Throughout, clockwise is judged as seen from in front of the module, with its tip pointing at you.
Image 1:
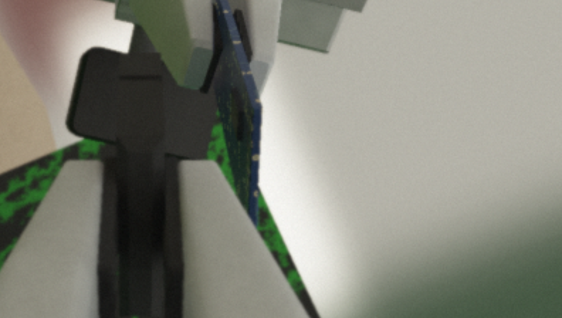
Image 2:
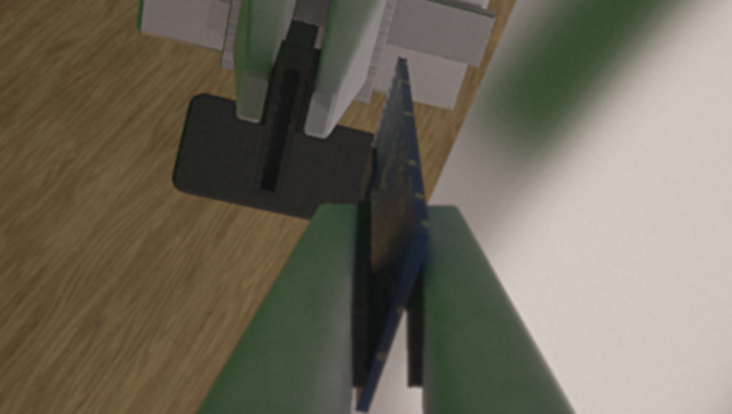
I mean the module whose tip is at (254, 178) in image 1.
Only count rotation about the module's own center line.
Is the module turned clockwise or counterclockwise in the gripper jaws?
Counterclockwise
